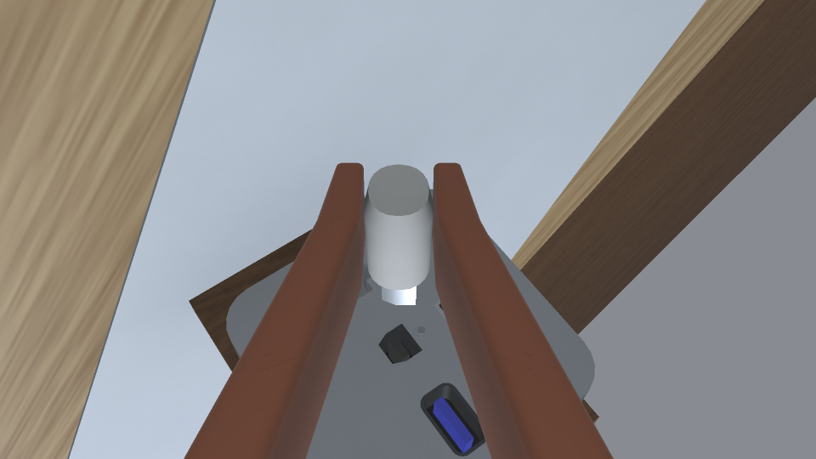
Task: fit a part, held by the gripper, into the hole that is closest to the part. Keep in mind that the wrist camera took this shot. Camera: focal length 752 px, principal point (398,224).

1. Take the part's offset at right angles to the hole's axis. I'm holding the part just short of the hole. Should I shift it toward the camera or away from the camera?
I should shift it toward the camera.

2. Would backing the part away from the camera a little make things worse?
Yes

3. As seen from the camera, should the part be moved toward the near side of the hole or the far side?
near

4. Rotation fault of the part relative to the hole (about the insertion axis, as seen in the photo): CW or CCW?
CW

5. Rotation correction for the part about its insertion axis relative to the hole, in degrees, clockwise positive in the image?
-35.3
